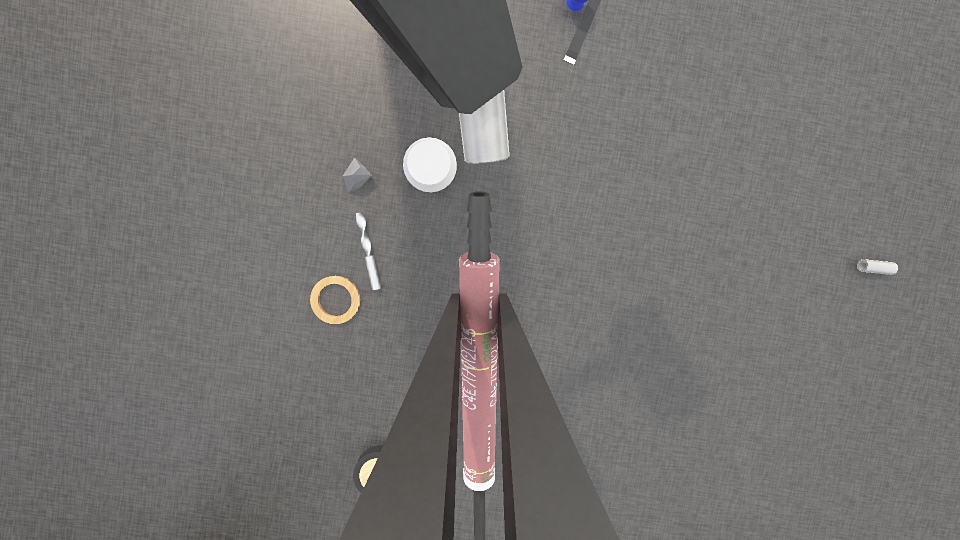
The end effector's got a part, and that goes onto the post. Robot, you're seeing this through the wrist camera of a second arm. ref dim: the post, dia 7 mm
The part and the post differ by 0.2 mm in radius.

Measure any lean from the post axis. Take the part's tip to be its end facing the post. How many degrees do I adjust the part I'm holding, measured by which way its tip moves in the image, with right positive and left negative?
-6°
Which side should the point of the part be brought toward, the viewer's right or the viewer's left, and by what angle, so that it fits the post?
The viewer's left, 6°
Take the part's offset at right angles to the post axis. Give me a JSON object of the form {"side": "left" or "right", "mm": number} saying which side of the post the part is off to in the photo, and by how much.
{"side": "right", "mm": 2.0}
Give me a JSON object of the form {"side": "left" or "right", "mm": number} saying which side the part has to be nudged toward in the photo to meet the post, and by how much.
{"side": "left", "mm": 2.0}
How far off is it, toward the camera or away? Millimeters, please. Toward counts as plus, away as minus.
+5.0 mm
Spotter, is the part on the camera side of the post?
Yes
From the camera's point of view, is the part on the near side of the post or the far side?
The near side.
